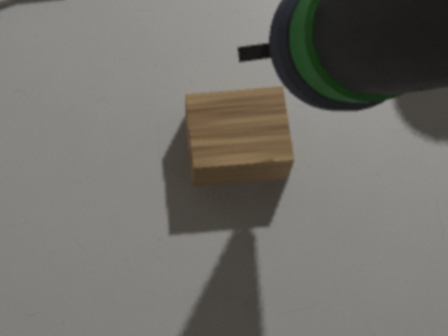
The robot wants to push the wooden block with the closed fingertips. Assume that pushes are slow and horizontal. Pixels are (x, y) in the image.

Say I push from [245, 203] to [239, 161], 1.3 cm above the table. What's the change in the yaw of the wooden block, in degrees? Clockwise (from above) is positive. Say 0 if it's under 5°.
0
